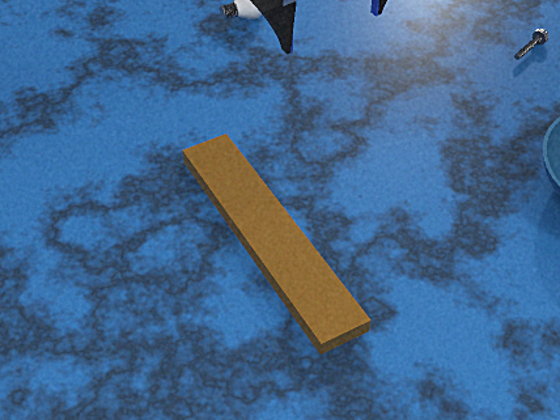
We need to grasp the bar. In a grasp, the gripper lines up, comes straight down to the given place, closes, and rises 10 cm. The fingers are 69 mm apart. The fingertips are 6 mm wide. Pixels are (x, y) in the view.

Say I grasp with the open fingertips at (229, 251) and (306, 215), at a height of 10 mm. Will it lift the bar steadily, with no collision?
Yes.
